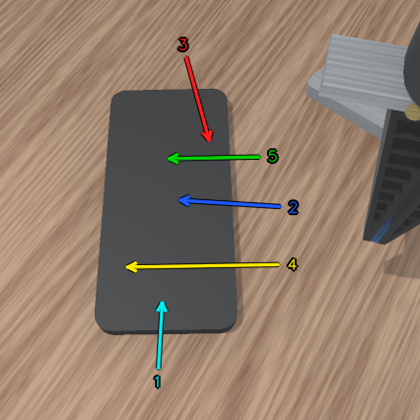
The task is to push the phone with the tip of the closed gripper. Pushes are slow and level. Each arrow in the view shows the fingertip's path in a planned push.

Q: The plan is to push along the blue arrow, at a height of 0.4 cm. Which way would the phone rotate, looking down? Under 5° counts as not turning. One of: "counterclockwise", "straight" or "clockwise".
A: straight
